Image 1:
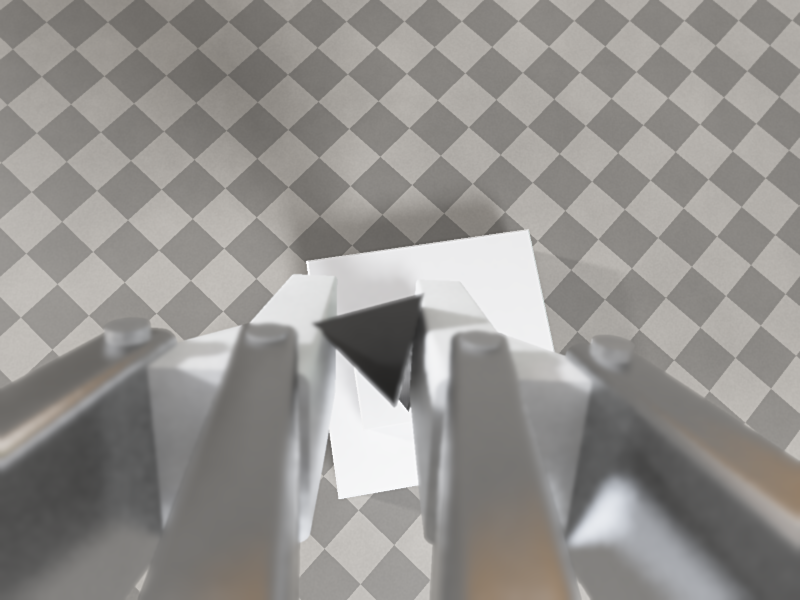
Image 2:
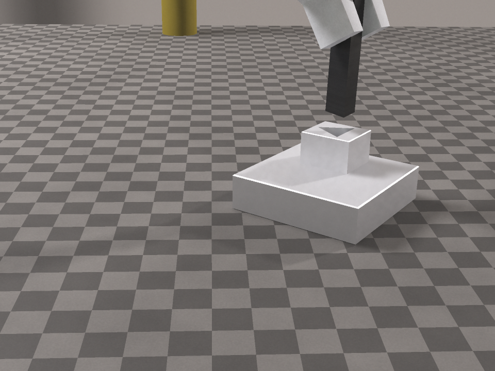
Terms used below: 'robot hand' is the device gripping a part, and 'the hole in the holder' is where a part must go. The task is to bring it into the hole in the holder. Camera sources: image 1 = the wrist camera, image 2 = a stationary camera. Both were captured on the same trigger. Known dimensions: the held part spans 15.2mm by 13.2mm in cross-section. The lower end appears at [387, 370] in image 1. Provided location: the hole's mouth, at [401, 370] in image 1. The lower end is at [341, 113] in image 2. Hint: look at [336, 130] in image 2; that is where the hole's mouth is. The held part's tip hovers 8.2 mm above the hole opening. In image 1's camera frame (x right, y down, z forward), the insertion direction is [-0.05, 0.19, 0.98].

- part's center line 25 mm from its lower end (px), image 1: [385, 363]
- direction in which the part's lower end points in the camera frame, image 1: [0.00, 0.18, 0.98]
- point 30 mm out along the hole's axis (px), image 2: [340, 72]
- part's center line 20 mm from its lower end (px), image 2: [344, 74]
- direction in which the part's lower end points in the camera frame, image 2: [-0.04, 0.94, 0.33]
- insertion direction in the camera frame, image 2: [-0.01, 0.93, 0.37]
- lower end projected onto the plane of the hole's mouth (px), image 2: [340, 128]
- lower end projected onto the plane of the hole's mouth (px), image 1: [386, 372]
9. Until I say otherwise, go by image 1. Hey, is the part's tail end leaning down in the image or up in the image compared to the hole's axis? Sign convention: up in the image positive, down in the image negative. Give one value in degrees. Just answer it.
0
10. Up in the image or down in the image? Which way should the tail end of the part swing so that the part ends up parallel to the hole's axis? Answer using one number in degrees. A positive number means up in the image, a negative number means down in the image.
0
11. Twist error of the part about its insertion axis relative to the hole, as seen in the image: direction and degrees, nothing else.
counterclockwise 6°
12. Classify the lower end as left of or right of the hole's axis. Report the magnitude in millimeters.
4 mm left
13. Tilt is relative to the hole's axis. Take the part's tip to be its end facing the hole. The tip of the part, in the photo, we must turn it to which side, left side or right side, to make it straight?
left
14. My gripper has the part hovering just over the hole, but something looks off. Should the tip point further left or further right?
Further left.
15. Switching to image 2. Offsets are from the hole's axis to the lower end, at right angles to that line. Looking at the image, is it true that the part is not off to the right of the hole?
No
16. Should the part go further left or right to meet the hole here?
left
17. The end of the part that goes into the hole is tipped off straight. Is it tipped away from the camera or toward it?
toward
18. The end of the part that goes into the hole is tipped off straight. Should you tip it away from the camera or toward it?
away
